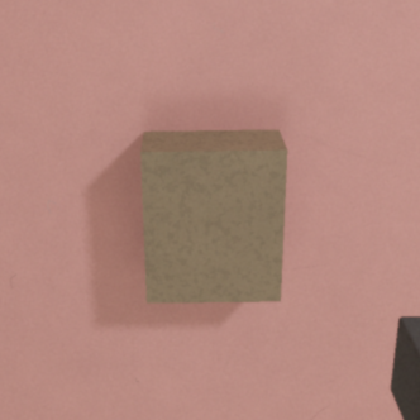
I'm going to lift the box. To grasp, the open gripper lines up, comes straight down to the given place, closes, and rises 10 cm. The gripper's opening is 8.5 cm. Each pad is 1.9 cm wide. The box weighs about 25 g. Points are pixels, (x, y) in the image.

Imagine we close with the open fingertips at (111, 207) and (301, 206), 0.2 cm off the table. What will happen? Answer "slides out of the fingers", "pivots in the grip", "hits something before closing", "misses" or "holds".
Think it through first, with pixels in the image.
Way in: clear.
The fingers overlap it by 2.2 cm from their tips.
Width at the pads: 5.8 cm
Once gripped, the pads press on it head-on.
Weight: about 25 g
Center of mass: (212, 216), 0.1 cm horizontally from the middle of where it's gripped
The pads can hold that.
Answer: holds
